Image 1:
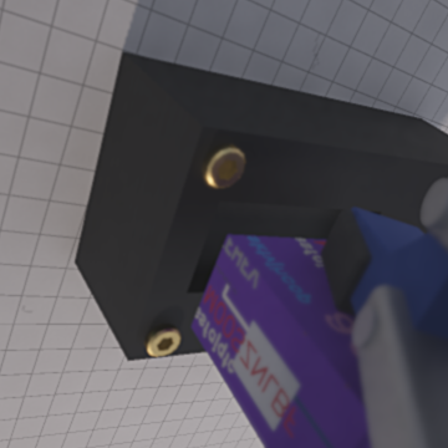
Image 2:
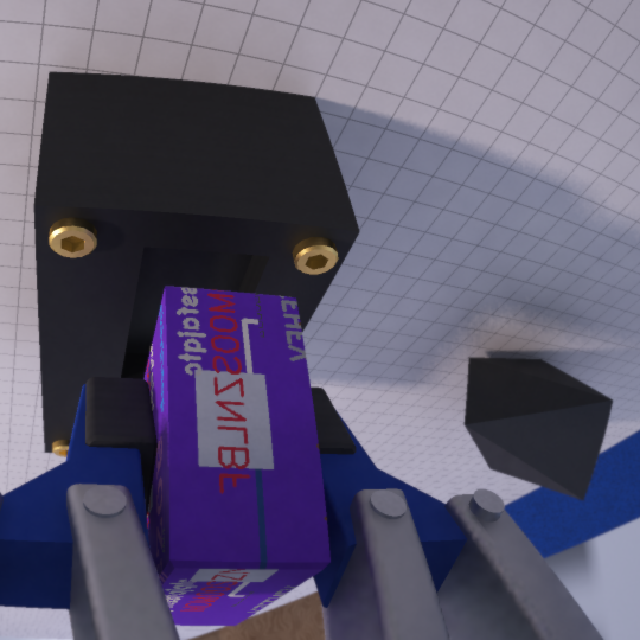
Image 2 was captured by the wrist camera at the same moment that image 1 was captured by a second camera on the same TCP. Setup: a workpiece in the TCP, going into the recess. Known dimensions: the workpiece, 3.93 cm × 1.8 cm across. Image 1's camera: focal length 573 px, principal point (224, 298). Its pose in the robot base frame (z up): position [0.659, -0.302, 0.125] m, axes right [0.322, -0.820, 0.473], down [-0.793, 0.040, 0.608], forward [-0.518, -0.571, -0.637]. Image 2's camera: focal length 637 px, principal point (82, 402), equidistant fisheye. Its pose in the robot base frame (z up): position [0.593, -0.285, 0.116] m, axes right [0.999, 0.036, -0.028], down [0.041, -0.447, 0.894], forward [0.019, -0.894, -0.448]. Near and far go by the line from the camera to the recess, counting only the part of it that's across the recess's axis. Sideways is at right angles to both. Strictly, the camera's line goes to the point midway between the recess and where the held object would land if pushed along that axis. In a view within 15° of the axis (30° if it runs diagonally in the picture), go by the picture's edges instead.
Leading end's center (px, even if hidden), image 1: (302, 280)
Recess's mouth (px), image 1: (289, 250)
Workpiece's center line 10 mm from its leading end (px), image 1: (334, 317)
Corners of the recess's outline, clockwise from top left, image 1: (219, 201), (381, 212), (341, 286), (186, 293)
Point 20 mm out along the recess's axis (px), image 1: (352, 314)
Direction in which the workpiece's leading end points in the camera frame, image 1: [-0.44, -0.63, 0.65]
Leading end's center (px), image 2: (203, 366)
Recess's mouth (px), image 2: (185, 326)
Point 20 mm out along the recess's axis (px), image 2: (191, 431)
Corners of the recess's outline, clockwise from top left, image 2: (143, 247), (269, 256), (214, 383), (120, 379)
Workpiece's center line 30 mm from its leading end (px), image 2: (210, 552)
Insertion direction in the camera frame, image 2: [0.03, -0.89, 0.45]
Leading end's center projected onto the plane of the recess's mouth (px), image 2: (198, 306)
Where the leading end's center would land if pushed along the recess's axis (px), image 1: (268, 244)
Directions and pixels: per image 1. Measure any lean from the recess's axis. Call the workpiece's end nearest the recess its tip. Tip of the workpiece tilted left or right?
Right
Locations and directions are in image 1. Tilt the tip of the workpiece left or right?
Left
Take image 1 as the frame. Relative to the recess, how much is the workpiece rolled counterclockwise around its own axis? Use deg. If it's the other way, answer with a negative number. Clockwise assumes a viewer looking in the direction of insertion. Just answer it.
0
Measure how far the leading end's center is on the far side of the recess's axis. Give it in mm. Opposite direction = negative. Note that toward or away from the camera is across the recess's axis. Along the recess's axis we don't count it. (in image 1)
-5.7
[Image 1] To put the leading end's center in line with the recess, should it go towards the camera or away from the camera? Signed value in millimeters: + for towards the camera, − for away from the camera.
-5.7
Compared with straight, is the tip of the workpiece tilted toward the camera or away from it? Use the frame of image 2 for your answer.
The tip is tilted 2° away from the camera.
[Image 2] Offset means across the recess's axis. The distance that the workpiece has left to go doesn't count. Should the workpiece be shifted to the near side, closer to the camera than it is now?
No
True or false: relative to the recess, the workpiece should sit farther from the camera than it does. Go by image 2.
True
